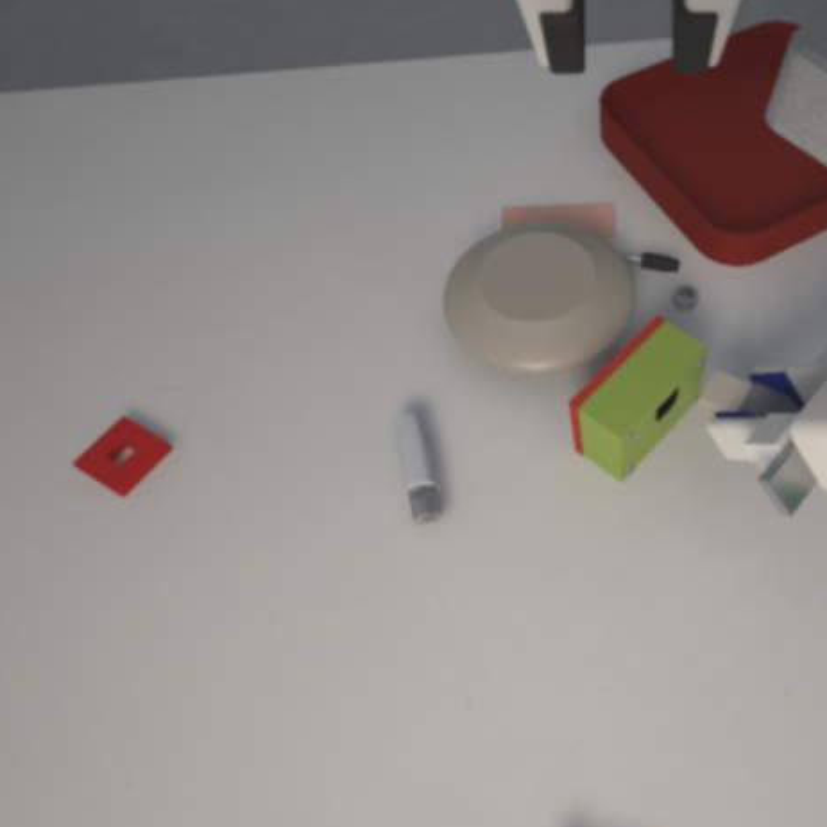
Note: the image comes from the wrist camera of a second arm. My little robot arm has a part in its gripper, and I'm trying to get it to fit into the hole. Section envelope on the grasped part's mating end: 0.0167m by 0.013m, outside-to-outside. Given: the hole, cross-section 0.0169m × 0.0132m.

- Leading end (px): (706, 391)
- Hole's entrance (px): (666, 405)
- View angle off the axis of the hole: 72°
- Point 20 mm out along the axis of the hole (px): (702, 429)
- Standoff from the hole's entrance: 14.0 mm
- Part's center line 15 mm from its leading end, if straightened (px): (734, 409)
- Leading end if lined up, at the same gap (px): (691, 422)
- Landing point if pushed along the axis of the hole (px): (680, 374)
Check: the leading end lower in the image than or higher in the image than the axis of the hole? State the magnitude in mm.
15.0 mm higher
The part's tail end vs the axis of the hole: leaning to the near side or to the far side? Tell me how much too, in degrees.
5° to the far side
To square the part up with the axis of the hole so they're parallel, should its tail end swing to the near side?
Yes
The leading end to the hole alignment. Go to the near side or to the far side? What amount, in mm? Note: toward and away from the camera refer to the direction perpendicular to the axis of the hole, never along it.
Hard to tell from this view: probably between 6.0 mm to the far side and 18.0 mm to the far side. A closer look or another angle would help.
